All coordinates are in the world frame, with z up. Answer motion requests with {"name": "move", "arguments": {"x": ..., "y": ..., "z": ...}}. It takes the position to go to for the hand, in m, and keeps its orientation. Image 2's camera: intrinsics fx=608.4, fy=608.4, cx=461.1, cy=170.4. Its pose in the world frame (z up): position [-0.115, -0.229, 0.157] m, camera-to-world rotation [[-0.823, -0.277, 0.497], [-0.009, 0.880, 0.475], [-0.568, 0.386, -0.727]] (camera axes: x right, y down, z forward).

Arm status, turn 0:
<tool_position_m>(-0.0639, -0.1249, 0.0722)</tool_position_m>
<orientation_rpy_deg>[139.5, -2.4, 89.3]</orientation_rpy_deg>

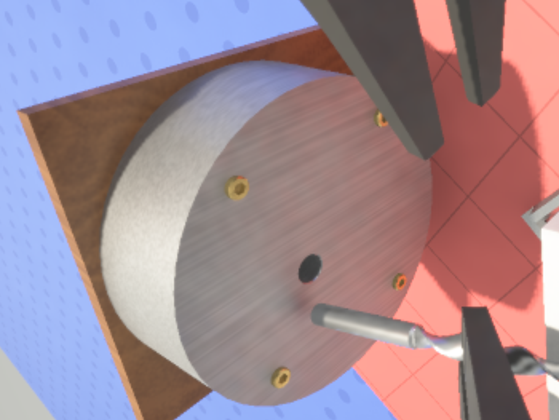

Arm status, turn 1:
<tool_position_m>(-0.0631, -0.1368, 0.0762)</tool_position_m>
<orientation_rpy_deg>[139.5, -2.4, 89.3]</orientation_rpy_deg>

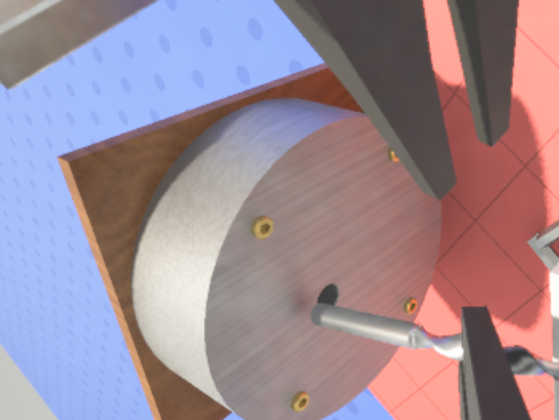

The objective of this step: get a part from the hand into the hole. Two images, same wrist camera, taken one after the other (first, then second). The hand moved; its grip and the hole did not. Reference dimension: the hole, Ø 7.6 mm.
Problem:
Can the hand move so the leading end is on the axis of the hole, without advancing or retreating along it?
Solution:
{"name": "move", "arguments": {"x": -0.0631, "y": -0.1362, "z": 0.0698}}
